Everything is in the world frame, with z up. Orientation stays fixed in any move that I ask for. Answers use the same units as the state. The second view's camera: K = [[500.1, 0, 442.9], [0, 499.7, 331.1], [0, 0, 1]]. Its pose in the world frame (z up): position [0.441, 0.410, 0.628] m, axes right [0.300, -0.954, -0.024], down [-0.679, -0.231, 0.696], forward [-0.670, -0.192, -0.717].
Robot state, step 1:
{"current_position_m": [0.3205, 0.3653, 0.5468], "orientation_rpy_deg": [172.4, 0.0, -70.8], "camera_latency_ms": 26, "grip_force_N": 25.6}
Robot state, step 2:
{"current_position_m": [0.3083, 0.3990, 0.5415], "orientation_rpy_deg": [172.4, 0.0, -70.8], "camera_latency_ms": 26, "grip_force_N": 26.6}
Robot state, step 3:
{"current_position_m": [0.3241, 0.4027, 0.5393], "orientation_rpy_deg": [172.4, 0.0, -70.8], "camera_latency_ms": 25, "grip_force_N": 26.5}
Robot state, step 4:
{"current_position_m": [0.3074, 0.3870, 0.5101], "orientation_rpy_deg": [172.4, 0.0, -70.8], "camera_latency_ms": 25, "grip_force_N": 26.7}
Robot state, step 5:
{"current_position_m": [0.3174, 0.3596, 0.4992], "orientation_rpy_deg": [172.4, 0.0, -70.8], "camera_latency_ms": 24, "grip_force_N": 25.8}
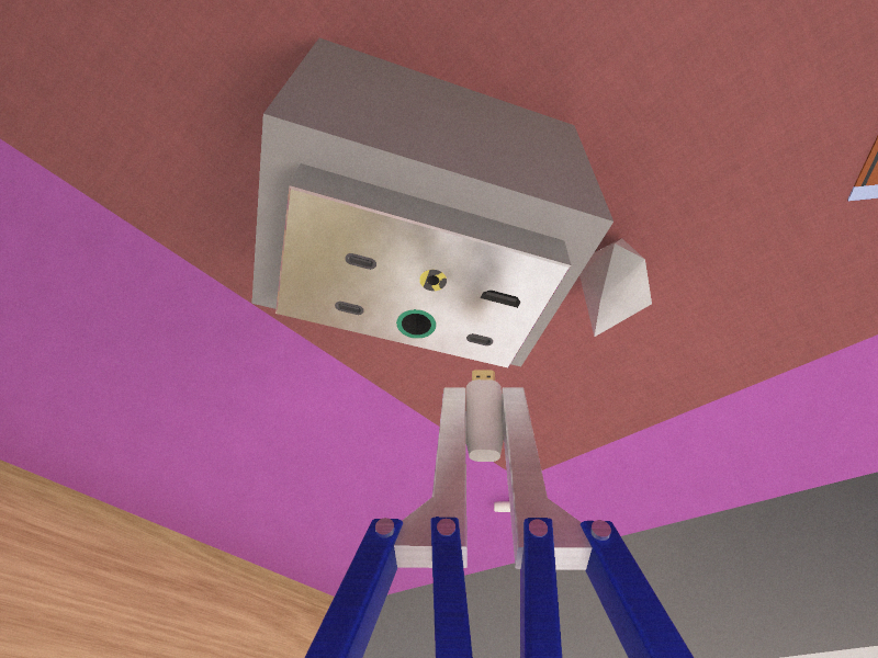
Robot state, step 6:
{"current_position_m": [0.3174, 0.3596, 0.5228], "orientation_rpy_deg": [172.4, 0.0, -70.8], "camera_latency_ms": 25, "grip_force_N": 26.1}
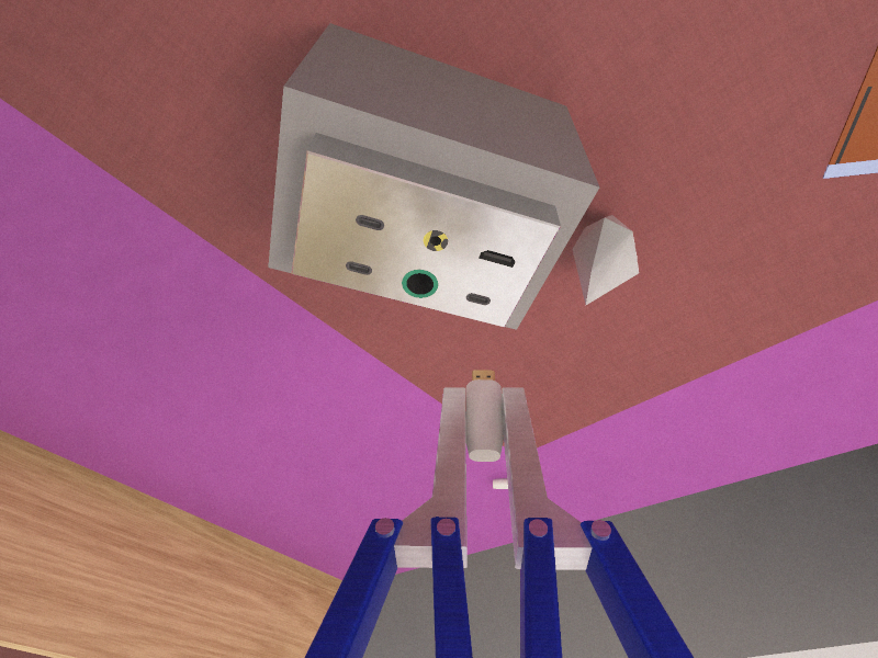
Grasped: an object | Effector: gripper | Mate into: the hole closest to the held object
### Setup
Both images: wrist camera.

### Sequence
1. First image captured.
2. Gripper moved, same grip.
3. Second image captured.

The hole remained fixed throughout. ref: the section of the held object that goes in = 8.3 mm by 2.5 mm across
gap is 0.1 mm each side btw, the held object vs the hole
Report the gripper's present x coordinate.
0.3174
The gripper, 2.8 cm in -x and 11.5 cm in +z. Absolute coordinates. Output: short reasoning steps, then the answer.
Now at [0.3174, 0.3596, 0.5228]
Move by [-0.0280, 0.0000, 0.1150]
x: 0.3174 - 0.0280 = 0.2894
y: 0.3596 + 0.0000 = 0.3596
z: 0.5228 + 0.1150 = 0.6378
Final answer: [0.2894, 0.3596, 0.6378]
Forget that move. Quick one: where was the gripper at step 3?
[0.3241, 0.4027, 0.5393]
